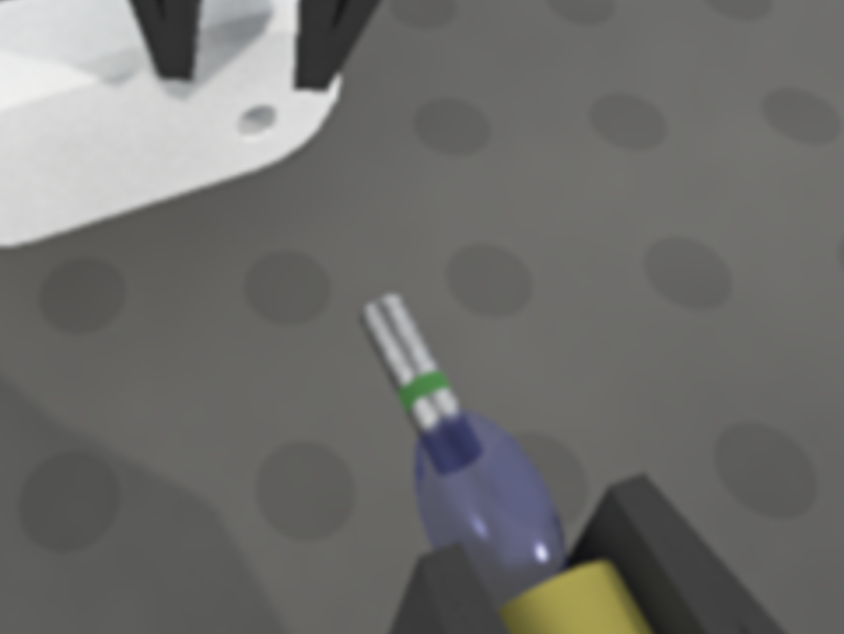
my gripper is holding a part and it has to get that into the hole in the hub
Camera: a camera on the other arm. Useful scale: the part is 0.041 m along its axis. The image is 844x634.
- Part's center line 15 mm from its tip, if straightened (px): (462, 453)
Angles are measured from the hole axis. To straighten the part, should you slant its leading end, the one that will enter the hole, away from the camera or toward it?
away
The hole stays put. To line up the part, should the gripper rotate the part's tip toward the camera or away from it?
Rotate the tip 3° away from the camera.
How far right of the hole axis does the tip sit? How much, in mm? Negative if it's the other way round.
2
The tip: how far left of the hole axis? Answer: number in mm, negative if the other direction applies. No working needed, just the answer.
-2
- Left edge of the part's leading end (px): (359, 320)
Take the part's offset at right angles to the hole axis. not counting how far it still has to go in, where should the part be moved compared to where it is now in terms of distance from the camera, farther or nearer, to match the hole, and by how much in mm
farther, 3 mm
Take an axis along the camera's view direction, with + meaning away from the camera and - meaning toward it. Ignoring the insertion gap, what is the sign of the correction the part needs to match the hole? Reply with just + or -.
+
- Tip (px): (380, 308)
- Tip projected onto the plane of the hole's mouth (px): (262, 102)
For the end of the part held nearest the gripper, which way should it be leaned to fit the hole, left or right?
right
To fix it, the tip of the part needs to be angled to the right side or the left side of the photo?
It needs to be angled to the left side.
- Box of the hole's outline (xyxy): [236, 105, 278, 138]
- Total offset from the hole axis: 3 mm
